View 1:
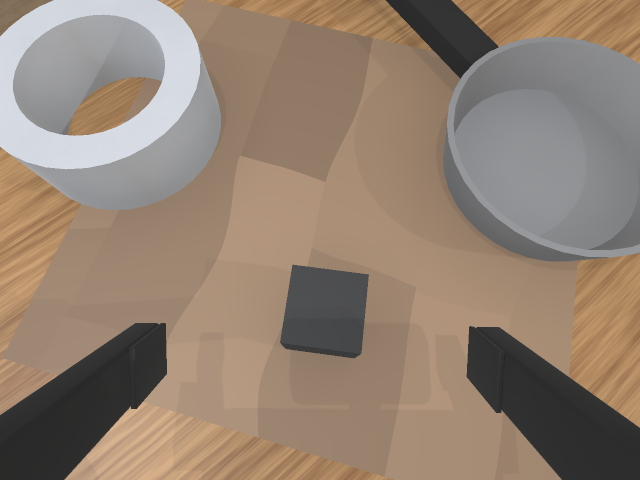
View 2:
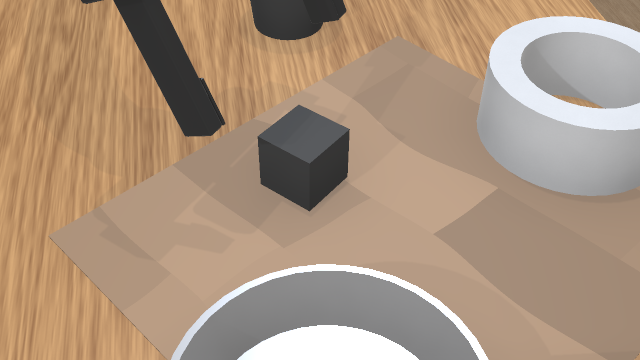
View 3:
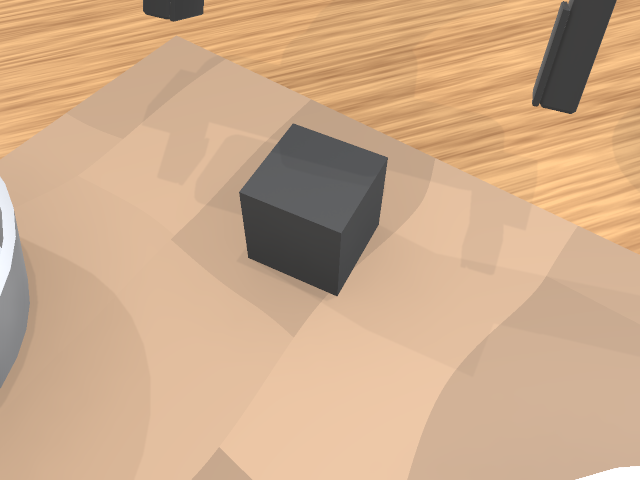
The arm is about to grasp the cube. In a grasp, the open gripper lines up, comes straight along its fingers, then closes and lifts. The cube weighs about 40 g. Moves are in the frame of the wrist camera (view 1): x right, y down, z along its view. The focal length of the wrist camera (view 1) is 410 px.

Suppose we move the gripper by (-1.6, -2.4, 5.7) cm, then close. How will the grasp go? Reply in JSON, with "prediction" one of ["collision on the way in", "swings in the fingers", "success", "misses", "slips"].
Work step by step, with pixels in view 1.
Open fingertips: (178, 269) and (393, 271)
Their height above the table: 2.1 cm
Way in: clear.
The fingers overlap it by 2.0 cm from their tips.
Width at the pads: 3.6 cm
Once gripped, the pads press on it about 5° from head-on.
Weight: about 40 g
Center of mass: (324, 313)
The pads can hold that.
Answer: {"prediction": "success"}
